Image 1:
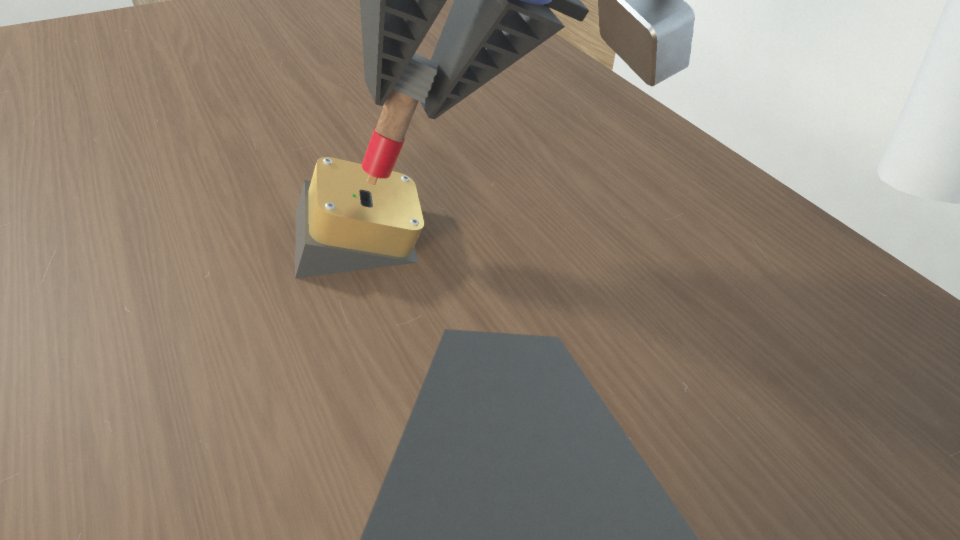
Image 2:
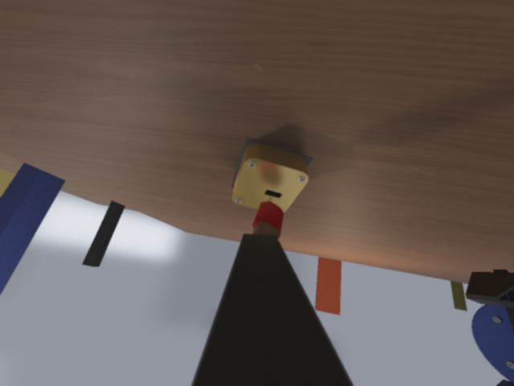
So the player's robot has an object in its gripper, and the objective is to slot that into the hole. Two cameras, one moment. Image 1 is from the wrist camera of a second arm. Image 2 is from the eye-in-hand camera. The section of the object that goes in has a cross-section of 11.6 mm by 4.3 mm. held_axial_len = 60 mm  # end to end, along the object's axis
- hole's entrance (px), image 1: (366, 198)
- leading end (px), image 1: (372, 180)
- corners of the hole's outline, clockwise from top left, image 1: (360, 189), (370, 191), (372, 207), (361, 205)
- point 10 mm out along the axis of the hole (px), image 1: (372, 181)
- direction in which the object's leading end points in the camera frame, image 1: [-0.41, 0.82, 0.40]
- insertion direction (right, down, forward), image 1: [-0.39, 0.71, 0.59]
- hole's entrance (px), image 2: (273, 194)
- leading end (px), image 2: (272, 205)
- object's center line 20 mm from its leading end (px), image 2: (267, 225)
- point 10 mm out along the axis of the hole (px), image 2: (273, 204)
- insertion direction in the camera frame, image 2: [0.07, -0.74, 0.66]
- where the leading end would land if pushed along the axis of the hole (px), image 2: (273, 194)
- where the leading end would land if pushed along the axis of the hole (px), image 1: (365, 198)
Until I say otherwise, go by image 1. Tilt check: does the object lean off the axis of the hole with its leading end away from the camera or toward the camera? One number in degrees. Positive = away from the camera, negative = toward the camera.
-12
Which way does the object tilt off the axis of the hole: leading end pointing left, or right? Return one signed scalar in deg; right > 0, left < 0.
-1
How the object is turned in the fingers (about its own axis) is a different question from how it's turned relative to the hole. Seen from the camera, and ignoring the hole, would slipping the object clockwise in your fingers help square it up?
No
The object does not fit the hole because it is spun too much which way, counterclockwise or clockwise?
clockwise
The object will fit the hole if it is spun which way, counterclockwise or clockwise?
counterclockwise
